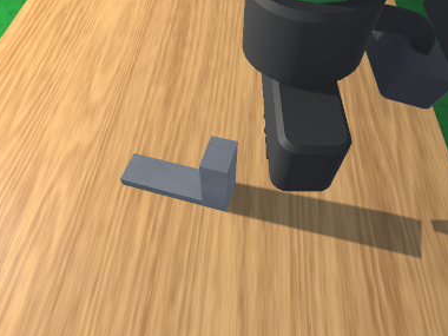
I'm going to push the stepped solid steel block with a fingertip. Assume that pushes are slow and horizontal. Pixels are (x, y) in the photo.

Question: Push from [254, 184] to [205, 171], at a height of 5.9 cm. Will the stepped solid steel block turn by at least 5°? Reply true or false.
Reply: true

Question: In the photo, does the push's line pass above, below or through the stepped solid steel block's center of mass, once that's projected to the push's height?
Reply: Below it

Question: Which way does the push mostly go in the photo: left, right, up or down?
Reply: left
